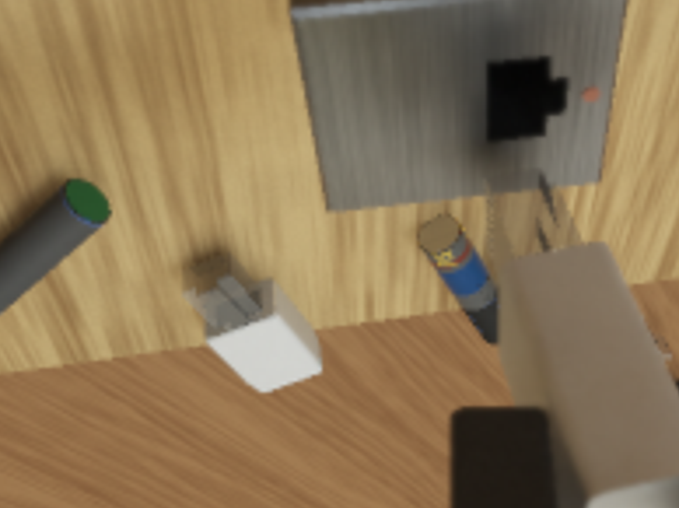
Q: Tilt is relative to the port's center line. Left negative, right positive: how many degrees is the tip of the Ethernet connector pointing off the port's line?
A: -6.5°
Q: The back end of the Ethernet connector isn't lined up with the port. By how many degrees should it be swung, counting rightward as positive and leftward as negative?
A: -6.5°
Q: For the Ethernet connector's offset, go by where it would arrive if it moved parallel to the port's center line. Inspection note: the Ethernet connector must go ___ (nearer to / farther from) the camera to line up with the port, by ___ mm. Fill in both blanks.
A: Nearer to, 10.1 mm
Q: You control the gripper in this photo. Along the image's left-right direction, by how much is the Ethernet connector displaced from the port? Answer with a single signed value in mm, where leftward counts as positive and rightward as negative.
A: +3.7 mm
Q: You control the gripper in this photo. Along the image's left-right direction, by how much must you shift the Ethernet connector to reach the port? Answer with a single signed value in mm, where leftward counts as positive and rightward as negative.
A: -3.7 mm
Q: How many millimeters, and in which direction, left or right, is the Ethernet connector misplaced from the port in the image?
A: 3.7 mm, left
